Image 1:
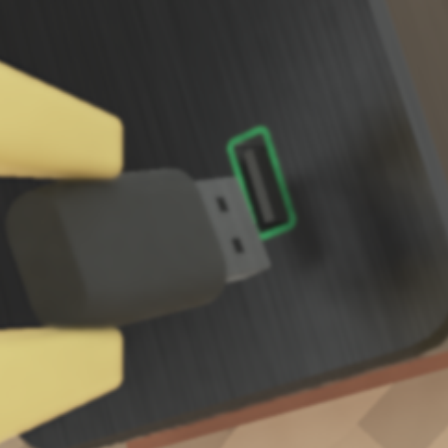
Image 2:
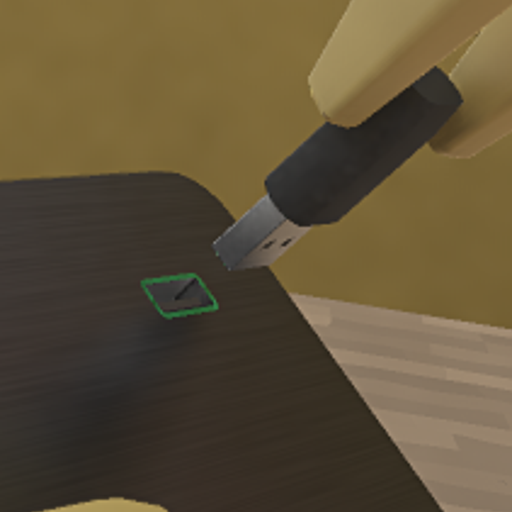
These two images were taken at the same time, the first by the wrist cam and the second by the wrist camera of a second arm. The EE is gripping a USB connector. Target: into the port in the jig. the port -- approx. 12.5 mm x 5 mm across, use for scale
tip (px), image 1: (240, 227)
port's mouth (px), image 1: (261, 183)
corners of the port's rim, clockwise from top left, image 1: (232, 145), (262, 131), (291, 222), (259, 234)
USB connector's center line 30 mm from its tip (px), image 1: (89, 253)
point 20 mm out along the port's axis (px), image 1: (172, 182)
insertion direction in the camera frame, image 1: [0.65, -0.05, 0.75]
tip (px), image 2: (240, 255)
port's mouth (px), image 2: (180, 295)
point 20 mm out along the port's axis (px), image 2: (272, 203)
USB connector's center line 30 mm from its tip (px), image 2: (393, 116)
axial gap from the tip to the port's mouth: 8.1 mm
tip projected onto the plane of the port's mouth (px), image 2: (204, 291)
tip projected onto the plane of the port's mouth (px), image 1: (274, 226)
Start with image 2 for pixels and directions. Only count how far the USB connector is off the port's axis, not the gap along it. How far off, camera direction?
5.5 mm too far from the camera.
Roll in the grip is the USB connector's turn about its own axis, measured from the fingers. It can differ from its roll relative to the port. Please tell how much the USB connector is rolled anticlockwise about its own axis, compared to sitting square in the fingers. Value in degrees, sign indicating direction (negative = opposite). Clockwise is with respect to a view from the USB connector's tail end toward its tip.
21
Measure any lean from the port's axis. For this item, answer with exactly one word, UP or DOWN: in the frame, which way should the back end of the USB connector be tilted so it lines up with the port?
UP
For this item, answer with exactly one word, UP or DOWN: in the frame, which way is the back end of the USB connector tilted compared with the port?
DOWN
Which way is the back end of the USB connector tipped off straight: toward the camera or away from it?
The back end is tipped away from the camera.
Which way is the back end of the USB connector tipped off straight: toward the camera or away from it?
The back end is tipped away from the camera.
